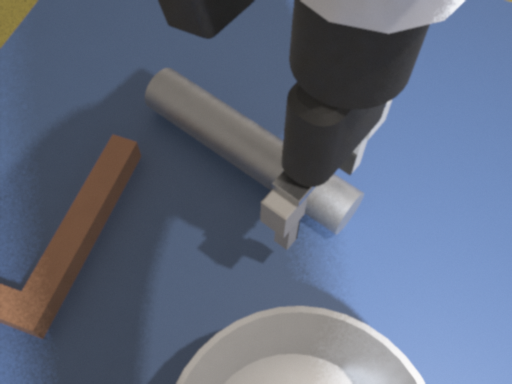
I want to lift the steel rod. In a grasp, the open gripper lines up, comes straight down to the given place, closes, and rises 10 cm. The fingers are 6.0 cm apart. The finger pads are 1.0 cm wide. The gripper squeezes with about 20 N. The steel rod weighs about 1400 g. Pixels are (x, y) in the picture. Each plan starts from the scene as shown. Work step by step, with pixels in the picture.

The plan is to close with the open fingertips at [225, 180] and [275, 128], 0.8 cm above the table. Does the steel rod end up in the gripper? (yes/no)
Way in: clear.
The fingers overlap it by 2.7 cm from their tips.
Width at the pads: 3.5 cm
Once gripped, the pads press on it head-on.
Weight: about 1400 g
Center of mass: [249, 147], 0.1 cm horizontally from the middle of where it's gripped
The pads can hold that.
Answer: yes

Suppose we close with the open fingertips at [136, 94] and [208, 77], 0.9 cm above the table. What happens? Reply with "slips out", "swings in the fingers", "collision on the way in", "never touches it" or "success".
Way in: clear.
The fingers overlap it by 2.6 cm from their tips.
They meet a corner or a slope.
That's too steep for friction to hold.
Answer: slips out

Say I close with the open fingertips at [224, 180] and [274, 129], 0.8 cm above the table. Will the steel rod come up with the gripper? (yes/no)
Way in: clear.
The fingers overlap it by 2.8 cm from their tips.
Width at the pads: 3.5 cm
Once gripped, the pads press on it head-on.
Weight: about 1400 g
Center of mass: [249, 147], 0.1 cm horizontally from the middle of where it's gripped
The pads can hold that.
Answer: yes
